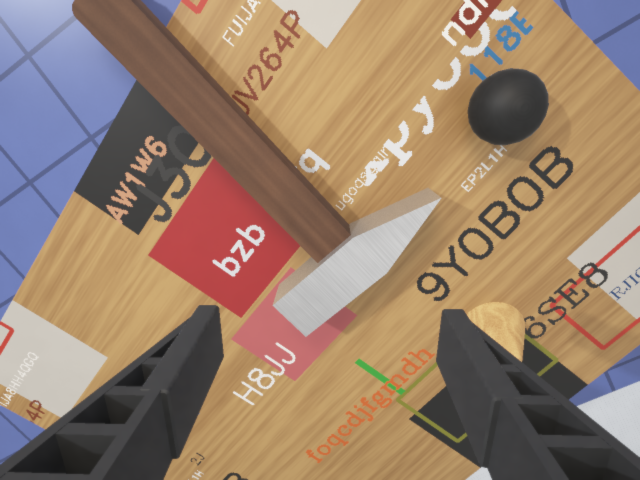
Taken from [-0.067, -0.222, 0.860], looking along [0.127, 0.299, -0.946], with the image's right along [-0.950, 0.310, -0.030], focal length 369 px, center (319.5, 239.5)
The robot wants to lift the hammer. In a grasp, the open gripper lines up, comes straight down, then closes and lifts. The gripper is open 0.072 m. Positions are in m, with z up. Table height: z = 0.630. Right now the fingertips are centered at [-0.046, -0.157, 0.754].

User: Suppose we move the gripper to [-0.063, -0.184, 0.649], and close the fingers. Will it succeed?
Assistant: No

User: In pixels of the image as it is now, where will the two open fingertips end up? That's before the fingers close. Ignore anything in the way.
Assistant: [281, 183] and [407, 184]

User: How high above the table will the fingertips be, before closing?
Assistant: 0.019 m
